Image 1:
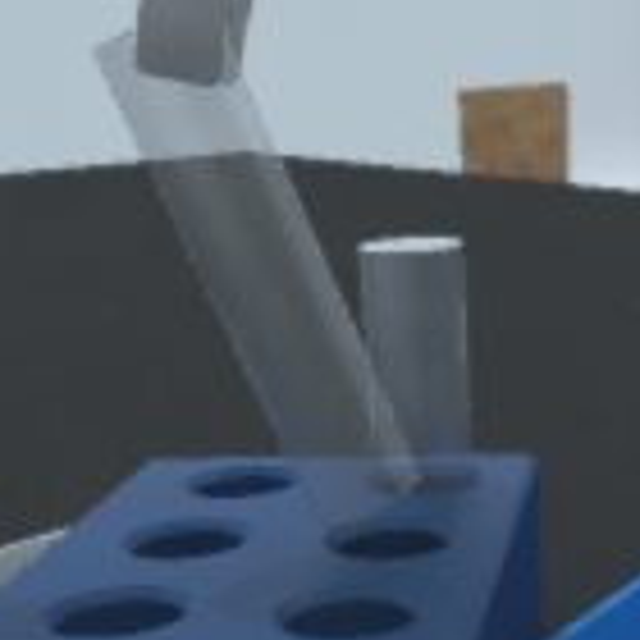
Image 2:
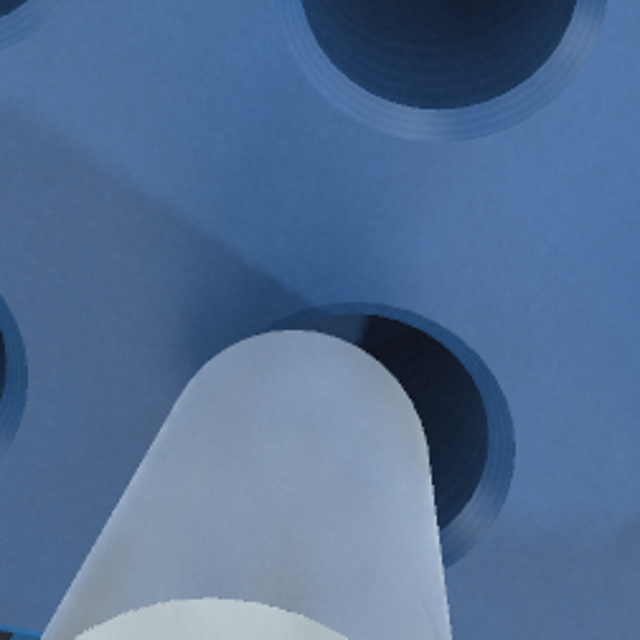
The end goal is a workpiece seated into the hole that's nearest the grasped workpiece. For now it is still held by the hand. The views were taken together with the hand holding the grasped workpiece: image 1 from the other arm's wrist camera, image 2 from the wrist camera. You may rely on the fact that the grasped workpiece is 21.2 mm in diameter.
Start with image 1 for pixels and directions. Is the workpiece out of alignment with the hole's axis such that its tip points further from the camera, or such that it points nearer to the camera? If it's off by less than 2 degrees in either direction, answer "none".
none

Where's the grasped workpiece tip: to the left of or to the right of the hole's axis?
Left

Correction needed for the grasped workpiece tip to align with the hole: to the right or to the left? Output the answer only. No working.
Right

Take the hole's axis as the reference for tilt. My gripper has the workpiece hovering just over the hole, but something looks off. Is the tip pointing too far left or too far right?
Too far right.

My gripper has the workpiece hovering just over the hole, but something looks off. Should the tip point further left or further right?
Further left.

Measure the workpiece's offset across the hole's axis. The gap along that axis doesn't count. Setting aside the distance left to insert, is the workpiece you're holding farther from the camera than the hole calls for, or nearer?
Nearer
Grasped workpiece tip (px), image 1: [370, 503]
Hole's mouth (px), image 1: [391, 537]
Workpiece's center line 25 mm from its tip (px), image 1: [314, 382]
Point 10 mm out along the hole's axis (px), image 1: [388, 487]
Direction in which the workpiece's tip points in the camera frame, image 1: [0.37, 0.83, 0.42]
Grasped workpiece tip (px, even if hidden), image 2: [295, 465]
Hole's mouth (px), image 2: [355, 450]
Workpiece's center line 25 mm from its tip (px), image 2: [281, 532]
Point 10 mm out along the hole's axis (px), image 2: [359, 515]
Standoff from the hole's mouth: 8.5 mm
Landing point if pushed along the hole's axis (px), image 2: [294, 412]
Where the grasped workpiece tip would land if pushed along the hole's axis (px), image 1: [373, 546]

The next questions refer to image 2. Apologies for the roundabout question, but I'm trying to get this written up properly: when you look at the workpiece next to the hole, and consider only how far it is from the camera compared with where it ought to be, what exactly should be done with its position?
Move it farther from the camera

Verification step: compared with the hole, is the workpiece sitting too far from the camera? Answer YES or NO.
NO
